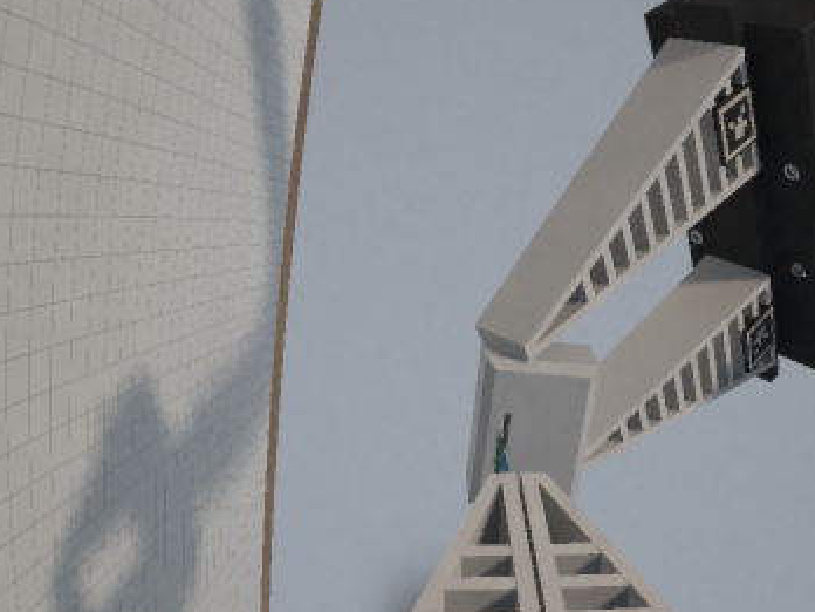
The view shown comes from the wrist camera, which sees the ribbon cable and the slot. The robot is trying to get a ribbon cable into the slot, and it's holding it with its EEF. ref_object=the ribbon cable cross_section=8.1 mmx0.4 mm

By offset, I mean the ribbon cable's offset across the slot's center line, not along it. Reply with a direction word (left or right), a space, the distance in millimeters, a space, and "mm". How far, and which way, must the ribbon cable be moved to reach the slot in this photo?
right 2.5 mm

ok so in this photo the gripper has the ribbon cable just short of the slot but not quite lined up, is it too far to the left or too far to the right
too far to the left

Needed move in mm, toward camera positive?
-2.3 mm

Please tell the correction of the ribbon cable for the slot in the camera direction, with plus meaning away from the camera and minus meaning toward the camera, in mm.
+2.3 mm

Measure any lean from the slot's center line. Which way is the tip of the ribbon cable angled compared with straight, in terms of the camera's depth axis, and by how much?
Away from the camera, 4°

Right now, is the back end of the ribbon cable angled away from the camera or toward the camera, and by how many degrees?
Toward the camera, 4 degrees
